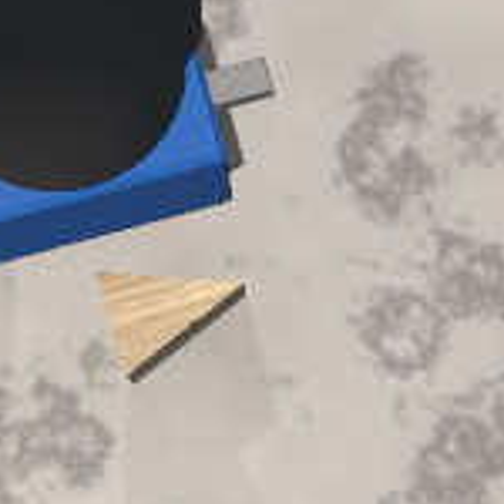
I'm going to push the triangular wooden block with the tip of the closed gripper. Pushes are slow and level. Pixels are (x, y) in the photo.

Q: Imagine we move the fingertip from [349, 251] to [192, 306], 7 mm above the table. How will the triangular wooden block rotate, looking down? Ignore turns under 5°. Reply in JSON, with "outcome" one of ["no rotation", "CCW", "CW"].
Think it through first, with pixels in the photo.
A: In the photo, it goes mostly left.
The center of mass is at [158, 316].
The push's line passes through the center of mass.
Pushing left, through the center of mass, slides it with almost no turn.
Answer: {"outcome": "no rotation"}
